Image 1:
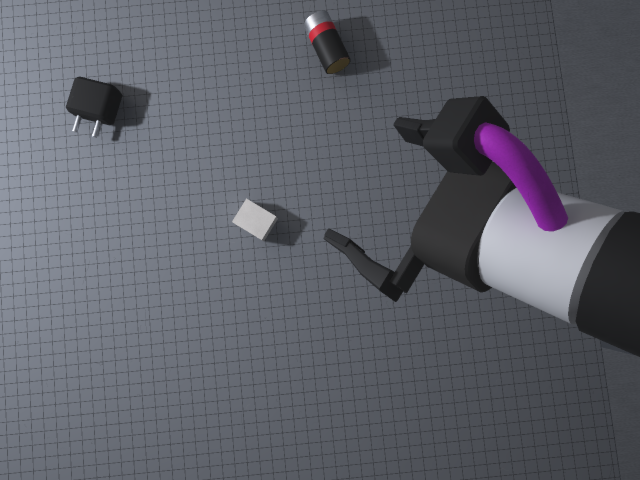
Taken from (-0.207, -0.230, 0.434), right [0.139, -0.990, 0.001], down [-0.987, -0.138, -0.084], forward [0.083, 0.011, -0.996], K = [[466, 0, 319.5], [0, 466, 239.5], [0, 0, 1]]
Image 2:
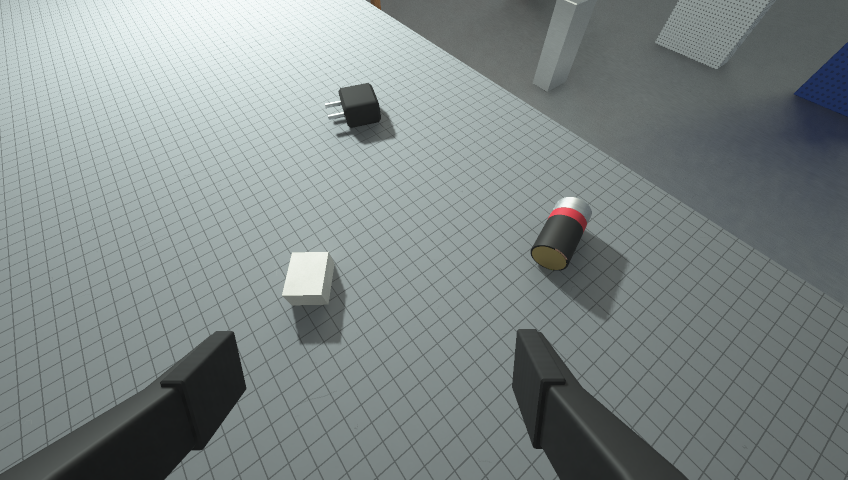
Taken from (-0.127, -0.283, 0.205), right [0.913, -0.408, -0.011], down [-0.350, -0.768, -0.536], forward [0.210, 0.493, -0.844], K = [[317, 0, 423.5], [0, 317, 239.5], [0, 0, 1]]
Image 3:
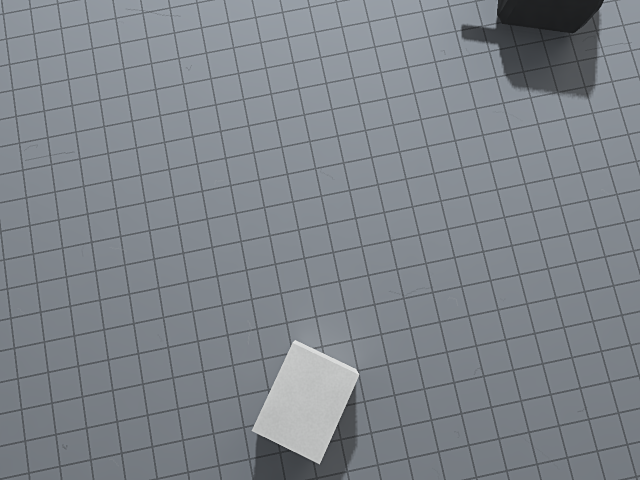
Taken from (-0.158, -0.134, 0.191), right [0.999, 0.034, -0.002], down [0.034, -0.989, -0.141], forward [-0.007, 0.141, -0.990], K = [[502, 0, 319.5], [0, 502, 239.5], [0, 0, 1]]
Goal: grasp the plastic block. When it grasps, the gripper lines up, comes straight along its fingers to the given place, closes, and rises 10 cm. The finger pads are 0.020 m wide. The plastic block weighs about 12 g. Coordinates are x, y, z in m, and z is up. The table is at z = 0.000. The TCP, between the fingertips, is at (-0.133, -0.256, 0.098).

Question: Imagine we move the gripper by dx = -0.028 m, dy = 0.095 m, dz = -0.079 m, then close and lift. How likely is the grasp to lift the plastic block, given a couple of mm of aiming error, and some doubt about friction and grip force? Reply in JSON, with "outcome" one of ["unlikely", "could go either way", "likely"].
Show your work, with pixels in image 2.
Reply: Open fingertips: (238, 268) and (371, 267)
Their height above the table: 0.018 m
Way in: clear.
The fingers overlap it by 0.010 m from their tips.
Width at the pads: 0.024 m
Once gripped, the pads press on it head-on.
Weight: about 12 g
Center of mass: (310, 278)
The pads can hold that.
Answer: {"outcome": "likely"}

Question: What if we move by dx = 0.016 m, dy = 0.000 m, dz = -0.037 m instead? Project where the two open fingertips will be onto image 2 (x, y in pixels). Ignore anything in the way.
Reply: (321, 363) and (525, 361)

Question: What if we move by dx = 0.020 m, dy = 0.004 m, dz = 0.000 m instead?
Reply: (299, 323) and (556, 321)
